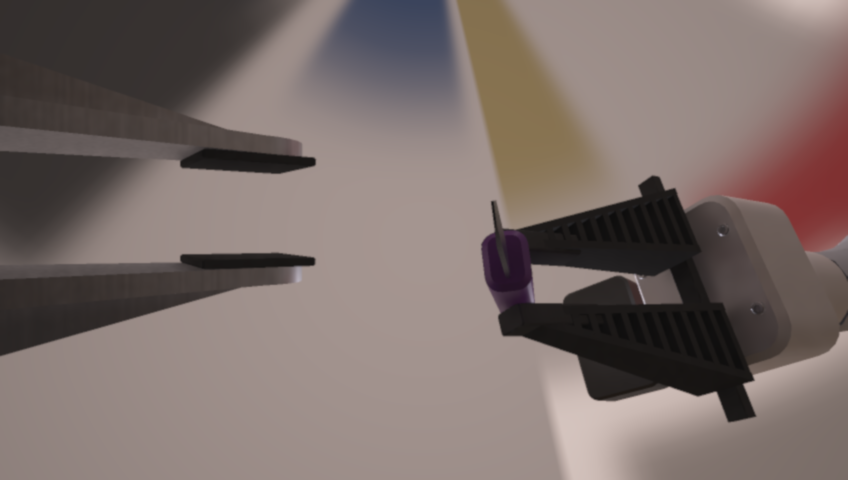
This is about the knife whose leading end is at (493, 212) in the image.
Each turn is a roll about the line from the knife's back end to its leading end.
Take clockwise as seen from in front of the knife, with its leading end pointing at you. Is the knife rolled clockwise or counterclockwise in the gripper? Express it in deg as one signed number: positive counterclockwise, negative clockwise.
-6

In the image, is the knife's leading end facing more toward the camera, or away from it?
Toward
